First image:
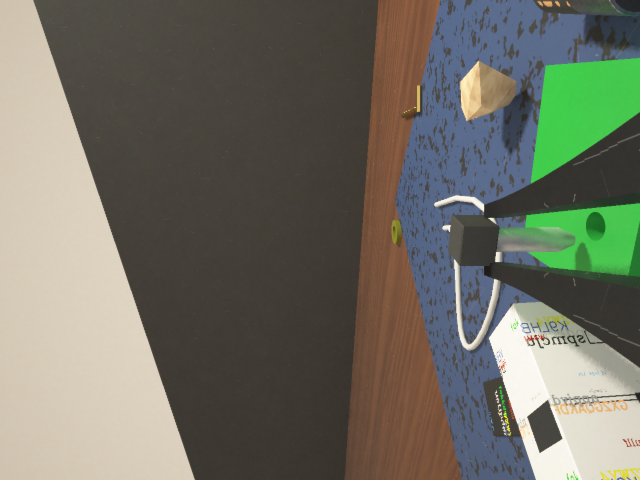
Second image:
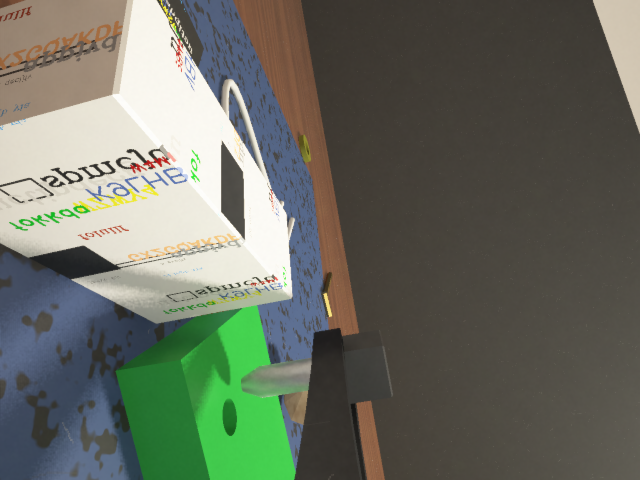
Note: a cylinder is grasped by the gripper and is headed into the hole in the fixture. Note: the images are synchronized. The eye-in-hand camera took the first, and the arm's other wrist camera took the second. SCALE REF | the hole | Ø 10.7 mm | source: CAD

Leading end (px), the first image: x=572, y=239
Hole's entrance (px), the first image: x=595, y=226
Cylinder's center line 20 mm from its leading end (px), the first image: x=519, y=239
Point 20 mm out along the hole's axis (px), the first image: x=542, y=228
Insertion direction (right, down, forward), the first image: [1.00, -0.05, 0.07]
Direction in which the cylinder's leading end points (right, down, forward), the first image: [1.00, 0.00, 0.00]
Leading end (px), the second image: x=243, y=384
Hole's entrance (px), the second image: x=229, y=416
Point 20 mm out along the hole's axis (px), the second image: x=293, y=407
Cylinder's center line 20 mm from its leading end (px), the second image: x=306, y=374
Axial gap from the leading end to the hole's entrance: 3.9 mm
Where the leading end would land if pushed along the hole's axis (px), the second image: x=231, y=386
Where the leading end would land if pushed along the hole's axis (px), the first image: x=582, y=239
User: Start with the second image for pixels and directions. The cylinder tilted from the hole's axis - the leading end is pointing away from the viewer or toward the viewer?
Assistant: Toward
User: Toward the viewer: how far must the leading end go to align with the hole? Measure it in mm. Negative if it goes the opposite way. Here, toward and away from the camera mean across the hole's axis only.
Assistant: 2.8
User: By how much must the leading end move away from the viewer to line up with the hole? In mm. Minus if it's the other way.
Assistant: -2.8
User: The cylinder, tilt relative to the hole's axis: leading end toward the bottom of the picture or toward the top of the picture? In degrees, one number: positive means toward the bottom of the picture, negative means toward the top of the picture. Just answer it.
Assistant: 0
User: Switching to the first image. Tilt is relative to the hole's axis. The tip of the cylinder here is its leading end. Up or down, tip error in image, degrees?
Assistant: Down 3°
